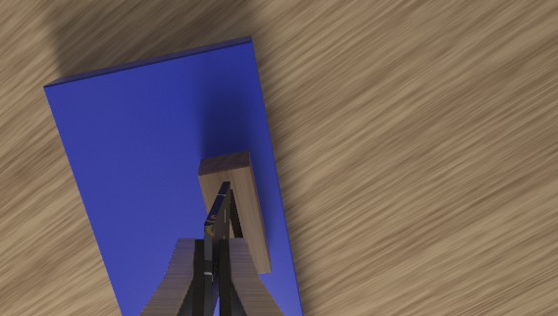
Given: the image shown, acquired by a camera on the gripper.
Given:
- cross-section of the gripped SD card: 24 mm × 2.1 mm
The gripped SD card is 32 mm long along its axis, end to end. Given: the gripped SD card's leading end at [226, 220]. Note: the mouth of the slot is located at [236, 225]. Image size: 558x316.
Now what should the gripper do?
Tilt the gripped SD card's back end 6° to the right and 5° away from the viewer, pivoting on its leading end. Turn it 13° anticlockwise, as seen from its back end. Shift the gripped SD card 3.0 mm to the right and 5.6 mm away from the viewer. Then guide it straight in.
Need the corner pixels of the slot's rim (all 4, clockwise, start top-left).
[223, 190], [232, 189], [248, 258], [239, 259]
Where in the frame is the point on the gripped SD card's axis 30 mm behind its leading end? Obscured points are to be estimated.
[209, 269]
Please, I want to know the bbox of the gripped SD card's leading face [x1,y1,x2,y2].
[222, 181, 230, 257]
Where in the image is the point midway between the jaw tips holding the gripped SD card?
[211, 257]
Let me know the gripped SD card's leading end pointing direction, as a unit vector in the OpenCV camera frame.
[0.16, -0.28, 0.95]
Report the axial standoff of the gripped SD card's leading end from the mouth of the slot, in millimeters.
7.4 mm
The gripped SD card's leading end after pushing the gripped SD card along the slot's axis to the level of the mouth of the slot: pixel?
[226, 209]
